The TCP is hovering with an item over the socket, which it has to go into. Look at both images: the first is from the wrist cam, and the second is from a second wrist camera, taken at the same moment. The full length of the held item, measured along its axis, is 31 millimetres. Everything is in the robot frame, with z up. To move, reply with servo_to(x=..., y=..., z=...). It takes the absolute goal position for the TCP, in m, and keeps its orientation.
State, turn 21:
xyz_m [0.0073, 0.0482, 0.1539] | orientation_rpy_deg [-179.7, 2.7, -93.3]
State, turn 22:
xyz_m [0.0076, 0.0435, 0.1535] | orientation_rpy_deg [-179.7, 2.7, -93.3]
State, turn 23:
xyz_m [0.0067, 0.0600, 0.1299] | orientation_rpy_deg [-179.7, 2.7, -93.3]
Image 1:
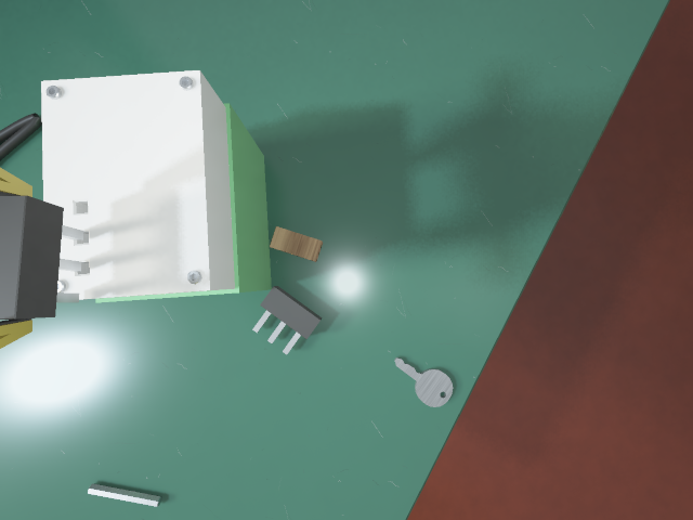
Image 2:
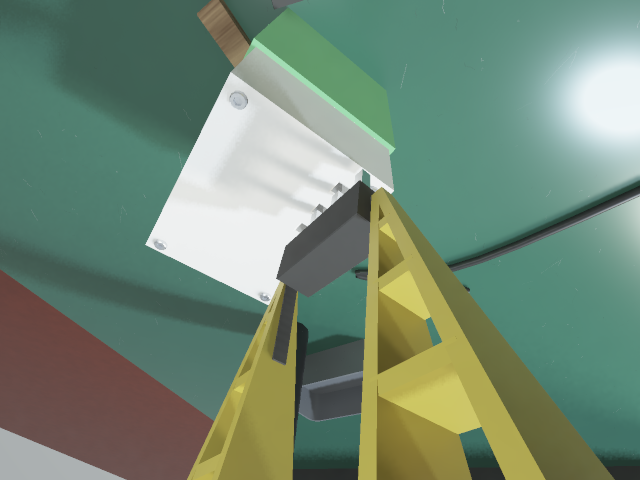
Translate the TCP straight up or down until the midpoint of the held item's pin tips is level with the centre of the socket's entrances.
servo_to(x=0.0067, y=0.0600, z=0.1272)
